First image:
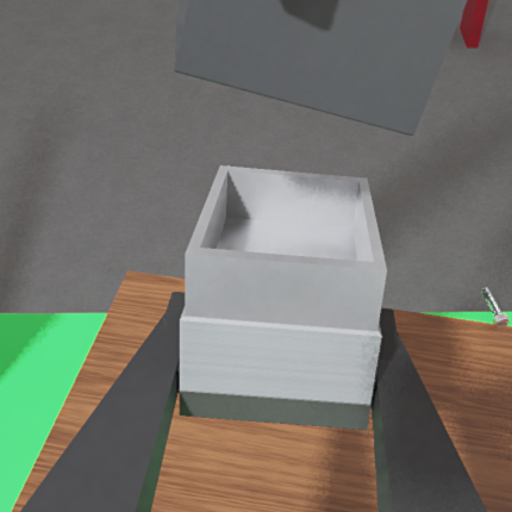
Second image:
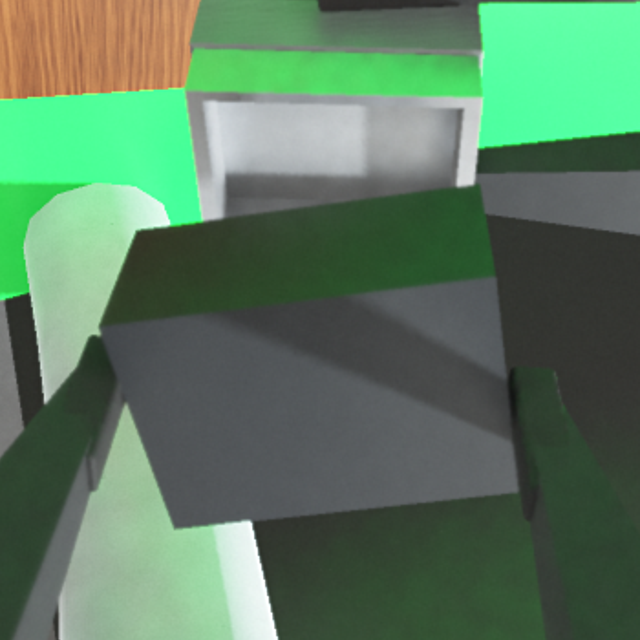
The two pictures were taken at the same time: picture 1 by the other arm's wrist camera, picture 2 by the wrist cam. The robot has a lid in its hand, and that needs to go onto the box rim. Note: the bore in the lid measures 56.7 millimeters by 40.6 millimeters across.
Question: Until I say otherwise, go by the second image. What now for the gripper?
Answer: Swing the lid's rear end 12° further from the camera, pivoting on its leading end. Turn it 10° clockwise, as seen from its rear end. Shift the lid 5 mm nearer to the camera. Then slide it straight on.
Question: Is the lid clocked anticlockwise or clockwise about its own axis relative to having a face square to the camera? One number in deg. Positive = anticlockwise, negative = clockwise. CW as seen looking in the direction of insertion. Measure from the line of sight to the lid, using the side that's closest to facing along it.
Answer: +14
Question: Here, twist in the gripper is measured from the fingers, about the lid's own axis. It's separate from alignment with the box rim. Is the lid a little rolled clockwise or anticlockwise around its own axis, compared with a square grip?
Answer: Anticlockwise
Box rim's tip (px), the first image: (290, 209)
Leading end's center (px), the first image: (279, 65)
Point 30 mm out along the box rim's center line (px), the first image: (301, 76)
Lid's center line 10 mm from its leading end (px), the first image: (292, 16)
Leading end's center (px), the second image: (328, 310)
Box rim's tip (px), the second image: (334, 177)
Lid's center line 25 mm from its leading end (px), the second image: (321, 397)
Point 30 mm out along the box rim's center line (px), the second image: (327, 284)
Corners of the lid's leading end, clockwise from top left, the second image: (136, 228), (479, 182), (501, 383), (198, 419)
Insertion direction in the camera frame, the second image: [0.01, -0.73, 0.68]
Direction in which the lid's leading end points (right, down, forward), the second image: [0.00, -0.57, 0.82]
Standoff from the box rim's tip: 32 mm
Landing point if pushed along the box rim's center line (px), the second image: (335, 196)
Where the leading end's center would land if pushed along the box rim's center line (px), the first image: (269, 208)
